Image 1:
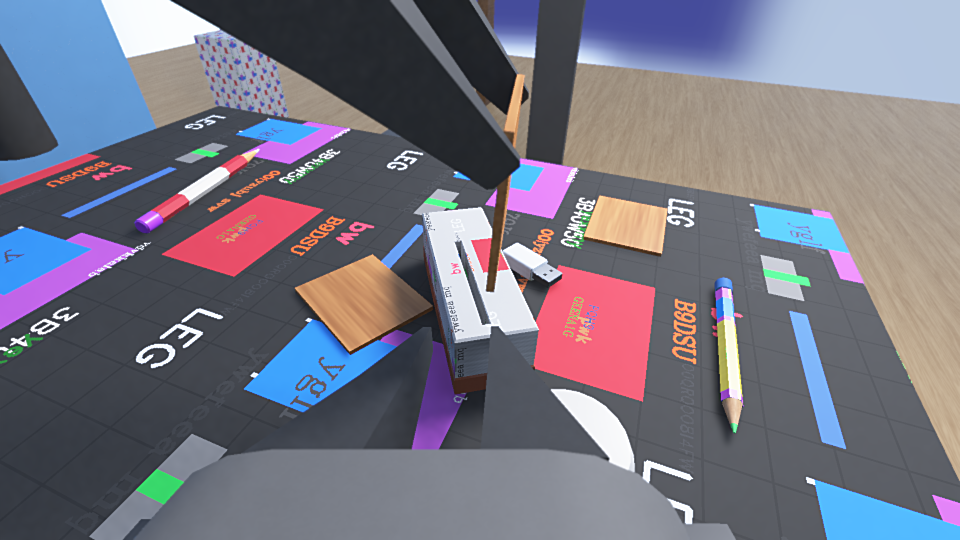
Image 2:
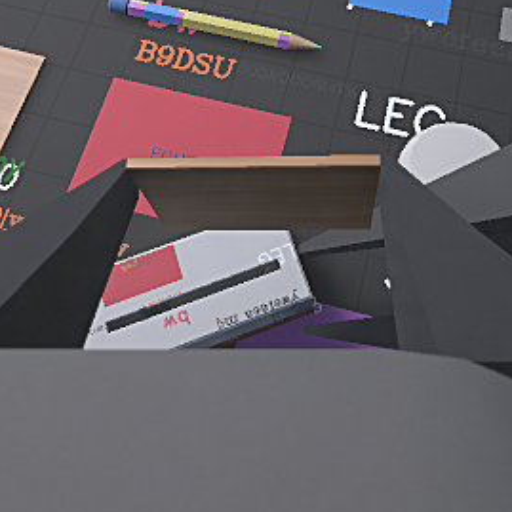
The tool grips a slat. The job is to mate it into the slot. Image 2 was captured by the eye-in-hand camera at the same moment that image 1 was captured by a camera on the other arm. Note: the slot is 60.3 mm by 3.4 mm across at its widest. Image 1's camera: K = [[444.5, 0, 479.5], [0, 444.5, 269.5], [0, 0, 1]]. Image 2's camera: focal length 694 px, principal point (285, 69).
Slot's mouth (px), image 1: (470, 277)
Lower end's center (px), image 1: (498, 239)
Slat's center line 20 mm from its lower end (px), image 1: (504, 187)
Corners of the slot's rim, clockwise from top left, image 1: (454, 241), (461, 240), (490, 323), (482, 324)
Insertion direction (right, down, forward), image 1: [-0.02, 0.79, 0.61]
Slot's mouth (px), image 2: (195, 295)
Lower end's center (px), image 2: (268, 225)
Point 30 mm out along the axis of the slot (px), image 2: (181, 278)
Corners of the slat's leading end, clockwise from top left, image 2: (167, 222), (369, 220), (370, 229), (167, 231)
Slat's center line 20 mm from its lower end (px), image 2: (262, 202)
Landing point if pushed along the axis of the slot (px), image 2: (272, 255)
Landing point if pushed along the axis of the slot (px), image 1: (494, 320)
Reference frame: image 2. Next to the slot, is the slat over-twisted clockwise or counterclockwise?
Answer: clockwise
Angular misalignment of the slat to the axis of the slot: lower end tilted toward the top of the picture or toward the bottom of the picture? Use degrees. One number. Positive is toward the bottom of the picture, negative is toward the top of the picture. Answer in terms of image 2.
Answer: 3.1
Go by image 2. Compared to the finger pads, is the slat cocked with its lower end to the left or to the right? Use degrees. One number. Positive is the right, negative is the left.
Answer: 0.0
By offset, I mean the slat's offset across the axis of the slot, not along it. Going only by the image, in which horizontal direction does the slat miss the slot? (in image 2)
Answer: Rightward
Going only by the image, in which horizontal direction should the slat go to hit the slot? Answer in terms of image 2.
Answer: Leftward
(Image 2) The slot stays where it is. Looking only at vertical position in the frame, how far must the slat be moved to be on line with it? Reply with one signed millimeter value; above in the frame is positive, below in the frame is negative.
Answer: -13.1 mm
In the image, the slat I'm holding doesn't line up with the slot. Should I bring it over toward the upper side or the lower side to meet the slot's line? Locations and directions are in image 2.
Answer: lower
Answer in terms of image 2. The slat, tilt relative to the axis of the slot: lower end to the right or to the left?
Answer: Right
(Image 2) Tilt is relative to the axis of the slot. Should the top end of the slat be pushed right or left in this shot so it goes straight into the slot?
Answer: Right.
